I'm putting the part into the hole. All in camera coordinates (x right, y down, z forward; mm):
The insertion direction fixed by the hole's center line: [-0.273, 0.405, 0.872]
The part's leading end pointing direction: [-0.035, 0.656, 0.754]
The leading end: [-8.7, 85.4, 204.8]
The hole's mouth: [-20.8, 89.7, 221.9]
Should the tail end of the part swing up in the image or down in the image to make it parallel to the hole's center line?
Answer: Down
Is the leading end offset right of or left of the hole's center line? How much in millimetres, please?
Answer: Right, 6.9 mm
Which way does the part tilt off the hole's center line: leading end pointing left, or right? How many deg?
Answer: Right, 13.2°
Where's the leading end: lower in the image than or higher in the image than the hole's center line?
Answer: Lower
